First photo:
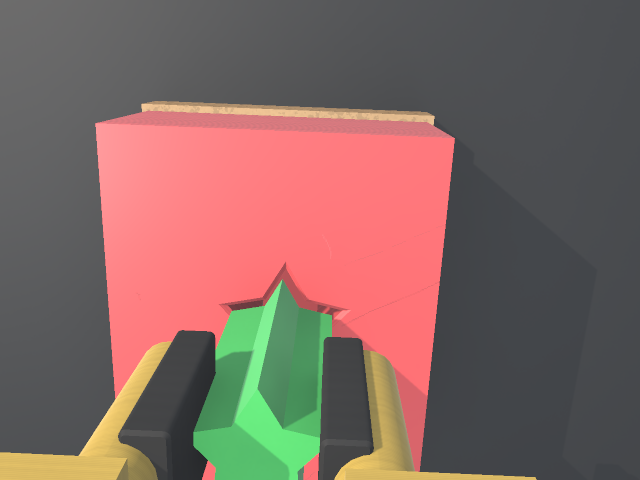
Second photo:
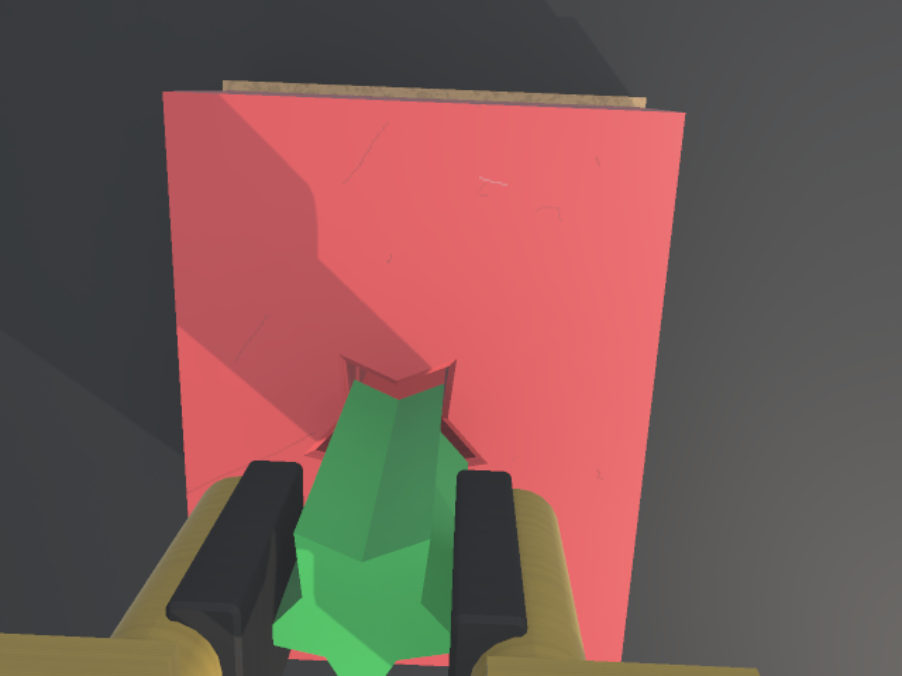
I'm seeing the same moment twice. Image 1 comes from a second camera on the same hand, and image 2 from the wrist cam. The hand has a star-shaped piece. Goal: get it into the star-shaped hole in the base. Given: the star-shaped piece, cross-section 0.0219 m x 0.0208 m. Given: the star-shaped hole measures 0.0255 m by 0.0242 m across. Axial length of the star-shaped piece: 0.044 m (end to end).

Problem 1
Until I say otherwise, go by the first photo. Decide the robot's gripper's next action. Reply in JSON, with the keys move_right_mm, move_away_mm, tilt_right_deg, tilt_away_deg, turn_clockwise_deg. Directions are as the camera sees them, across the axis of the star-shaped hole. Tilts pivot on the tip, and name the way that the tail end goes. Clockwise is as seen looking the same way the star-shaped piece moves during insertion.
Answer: {"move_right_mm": 0.6, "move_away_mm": 0.3, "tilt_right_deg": 0, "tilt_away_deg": 0, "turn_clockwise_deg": 0}

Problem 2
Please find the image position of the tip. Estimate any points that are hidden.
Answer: (281, 328)

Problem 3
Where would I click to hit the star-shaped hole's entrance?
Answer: (284, 326)

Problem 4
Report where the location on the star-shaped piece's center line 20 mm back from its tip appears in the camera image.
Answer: (272, 374)

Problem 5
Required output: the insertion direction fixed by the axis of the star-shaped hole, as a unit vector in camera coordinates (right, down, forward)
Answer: [0.02, -0.29, 0.96]

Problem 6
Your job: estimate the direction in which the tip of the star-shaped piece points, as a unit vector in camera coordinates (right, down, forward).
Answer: [0.02, -0.29, 0.96]

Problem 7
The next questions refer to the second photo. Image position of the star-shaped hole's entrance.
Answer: (395, 431)

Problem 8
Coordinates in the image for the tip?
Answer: (398, 438)

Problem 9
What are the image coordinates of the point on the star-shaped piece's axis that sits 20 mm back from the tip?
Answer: (385, 501)

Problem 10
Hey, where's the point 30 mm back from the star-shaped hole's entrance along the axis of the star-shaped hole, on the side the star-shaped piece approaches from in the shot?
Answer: (374, 531)

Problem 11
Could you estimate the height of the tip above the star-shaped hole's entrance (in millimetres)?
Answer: 1.6

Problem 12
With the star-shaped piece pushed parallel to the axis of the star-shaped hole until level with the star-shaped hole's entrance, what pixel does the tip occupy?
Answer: (398, 434)

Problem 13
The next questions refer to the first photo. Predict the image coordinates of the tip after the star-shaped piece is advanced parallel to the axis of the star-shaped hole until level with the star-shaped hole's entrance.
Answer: (282, 325)
